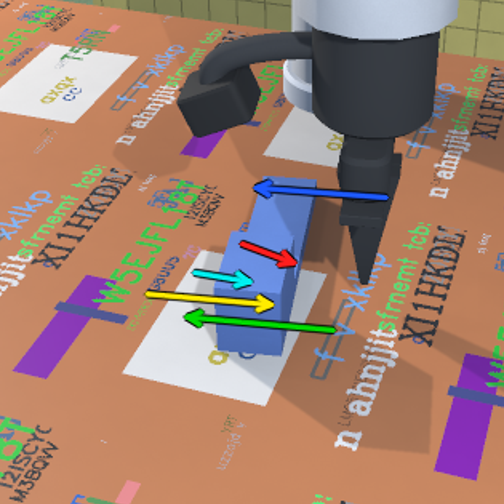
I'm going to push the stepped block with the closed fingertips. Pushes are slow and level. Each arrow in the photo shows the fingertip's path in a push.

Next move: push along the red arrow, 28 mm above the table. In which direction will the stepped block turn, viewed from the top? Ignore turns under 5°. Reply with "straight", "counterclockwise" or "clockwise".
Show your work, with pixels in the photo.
The push goes from (242, 243) to (293, 262).
In the photo, it goes mostly right.
The center of mass is at (265, 268). Projected to the push's height, it's at (264, 252).
The push's line passes through the center of mass.
Pushing right, through the center of mass, slides it with almost no turn.
Answer: straight
